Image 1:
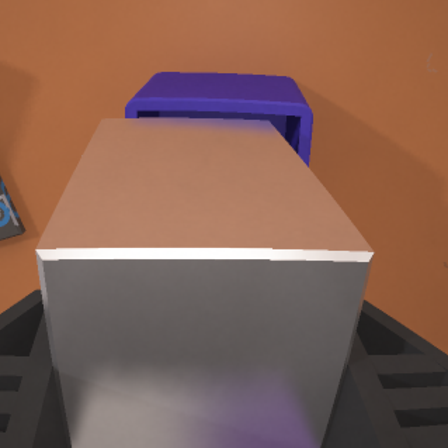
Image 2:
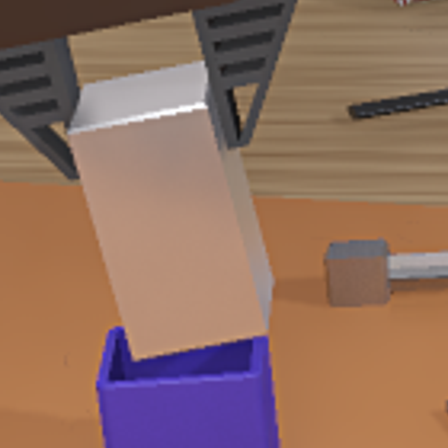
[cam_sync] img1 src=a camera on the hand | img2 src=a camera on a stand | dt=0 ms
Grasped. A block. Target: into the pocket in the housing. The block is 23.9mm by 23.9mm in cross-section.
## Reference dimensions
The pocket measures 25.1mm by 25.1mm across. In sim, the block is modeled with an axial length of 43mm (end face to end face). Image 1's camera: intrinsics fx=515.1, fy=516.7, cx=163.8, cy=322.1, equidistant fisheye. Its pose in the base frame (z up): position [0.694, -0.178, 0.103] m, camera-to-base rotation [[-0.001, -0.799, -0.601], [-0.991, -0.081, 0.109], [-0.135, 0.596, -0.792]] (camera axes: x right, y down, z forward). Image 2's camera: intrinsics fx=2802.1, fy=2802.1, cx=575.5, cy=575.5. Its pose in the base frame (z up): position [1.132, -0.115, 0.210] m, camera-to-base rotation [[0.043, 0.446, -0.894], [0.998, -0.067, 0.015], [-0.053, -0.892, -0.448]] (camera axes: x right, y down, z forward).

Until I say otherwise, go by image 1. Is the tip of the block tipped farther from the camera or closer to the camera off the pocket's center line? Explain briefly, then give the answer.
If it were straight, the block would be seen about 23° from end-on
It's seen about 20° from end-on
Its rear end leans 23 - 20 = 3° closer to the camera, so its tip points farther from the camera
So: Farther
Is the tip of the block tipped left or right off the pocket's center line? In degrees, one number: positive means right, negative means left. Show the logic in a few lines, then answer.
Tip at (184, 194)
30 mm back along its center line: (194, 298)
If it were straight, that would be at (154, 307)
The difference has a component of 37.7 px right
At about 9.84 px/mm, that's 37.7 / 9.84 = 3.8 mm
Its rear end leans asin(3.8 / 30) = 7° that way, so its tip points left
So: -7
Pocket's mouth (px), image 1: (217, 187)
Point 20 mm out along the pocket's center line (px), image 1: (209, 245)
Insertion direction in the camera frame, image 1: [0.14, -0.60, 0.79]
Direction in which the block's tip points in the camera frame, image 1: [0.00, -0.57, 0.82]
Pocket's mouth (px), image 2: (182, 350)
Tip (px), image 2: (205, 322)
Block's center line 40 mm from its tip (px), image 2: (147, 111)
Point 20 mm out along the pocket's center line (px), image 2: (169, 244)
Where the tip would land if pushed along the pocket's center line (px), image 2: (208, 349)
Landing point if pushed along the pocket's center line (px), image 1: (187, 181)
